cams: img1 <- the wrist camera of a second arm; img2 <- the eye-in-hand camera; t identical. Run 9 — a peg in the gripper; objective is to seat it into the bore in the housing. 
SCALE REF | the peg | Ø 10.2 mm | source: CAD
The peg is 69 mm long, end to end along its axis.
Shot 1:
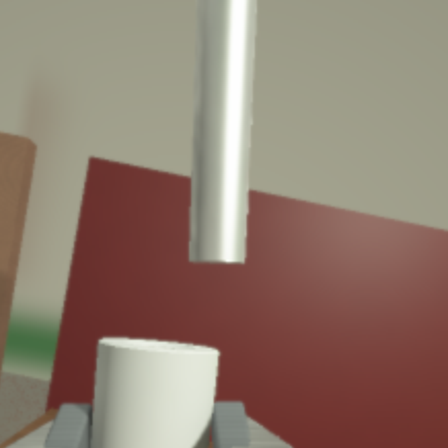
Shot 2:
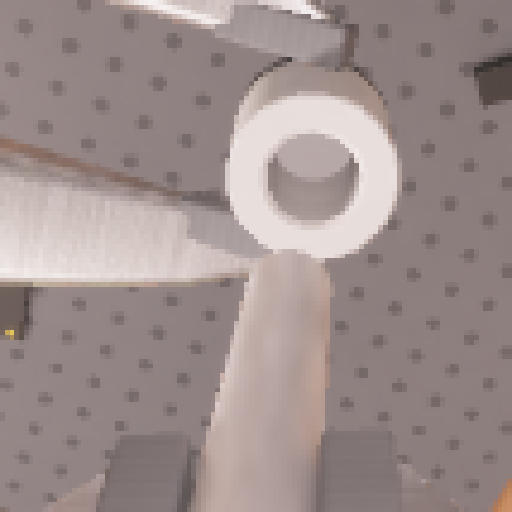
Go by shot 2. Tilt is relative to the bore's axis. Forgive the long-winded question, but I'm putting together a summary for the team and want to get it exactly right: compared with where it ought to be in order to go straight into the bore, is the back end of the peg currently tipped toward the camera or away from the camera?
Toward

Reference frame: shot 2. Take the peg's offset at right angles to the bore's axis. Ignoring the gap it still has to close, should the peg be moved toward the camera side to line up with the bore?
Yes

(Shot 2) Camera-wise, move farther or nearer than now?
Nearer

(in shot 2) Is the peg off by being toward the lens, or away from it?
Away from the lens, 9 mm.

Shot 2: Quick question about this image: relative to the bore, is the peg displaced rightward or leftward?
It's displaced leftward.

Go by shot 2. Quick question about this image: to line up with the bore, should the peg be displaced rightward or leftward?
It should be displaced rightward.

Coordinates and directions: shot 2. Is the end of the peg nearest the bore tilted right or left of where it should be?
right

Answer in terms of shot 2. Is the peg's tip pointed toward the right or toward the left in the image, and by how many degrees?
Toward the right, 2°

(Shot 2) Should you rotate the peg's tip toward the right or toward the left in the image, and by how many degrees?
Toward the left, 2°
